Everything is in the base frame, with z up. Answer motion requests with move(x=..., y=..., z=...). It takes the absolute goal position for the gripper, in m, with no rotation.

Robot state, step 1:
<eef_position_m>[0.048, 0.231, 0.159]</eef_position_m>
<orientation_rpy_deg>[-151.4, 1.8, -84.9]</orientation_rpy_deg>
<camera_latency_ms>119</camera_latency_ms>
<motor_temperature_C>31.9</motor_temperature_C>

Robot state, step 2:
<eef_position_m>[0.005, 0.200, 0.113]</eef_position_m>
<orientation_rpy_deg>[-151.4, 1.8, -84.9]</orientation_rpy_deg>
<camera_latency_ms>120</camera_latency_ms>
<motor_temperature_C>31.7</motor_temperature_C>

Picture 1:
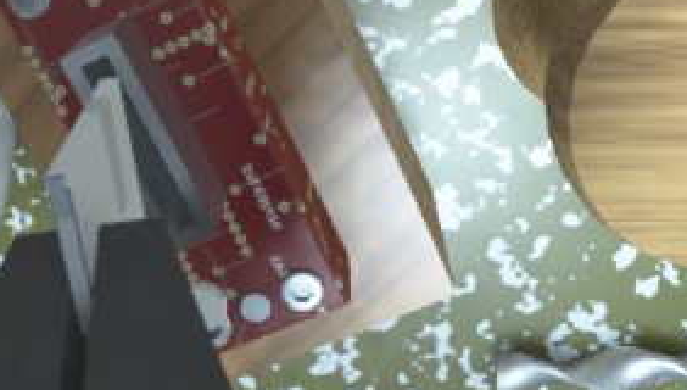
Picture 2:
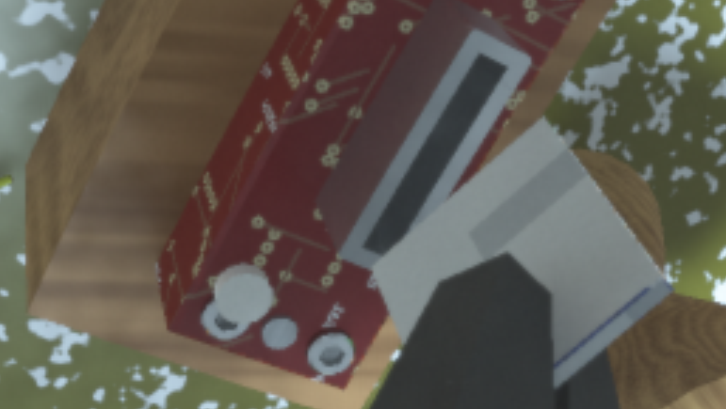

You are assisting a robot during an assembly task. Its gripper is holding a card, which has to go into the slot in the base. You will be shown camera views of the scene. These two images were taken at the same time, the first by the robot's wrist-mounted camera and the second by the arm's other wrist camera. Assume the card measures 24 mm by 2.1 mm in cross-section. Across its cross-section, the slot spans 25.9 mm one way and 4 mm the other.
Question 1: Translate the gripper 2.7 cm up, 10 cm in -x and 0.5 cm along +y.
move(x=-0.095, y=0.205, z=0.140)
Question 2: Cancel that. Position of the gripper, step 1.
[0.048, 0.231, 0.159]
